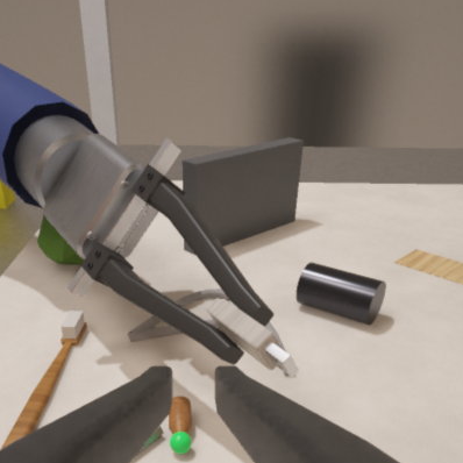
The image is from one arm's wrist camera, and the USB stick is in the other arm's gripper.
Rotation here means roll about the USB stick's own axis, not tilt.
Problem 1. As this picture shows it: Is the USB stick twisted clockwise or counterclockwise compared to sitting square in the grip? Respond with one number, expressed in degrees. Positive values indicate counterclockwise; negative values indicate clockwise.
-18
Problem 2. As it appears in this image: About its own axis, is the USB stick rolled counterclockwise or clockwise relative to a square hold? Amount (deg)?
Clockwise, 18°
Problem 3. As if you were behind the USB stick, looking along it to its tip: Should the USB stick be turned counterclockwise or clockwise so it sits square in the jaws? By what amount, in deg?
Clockwise, 18°
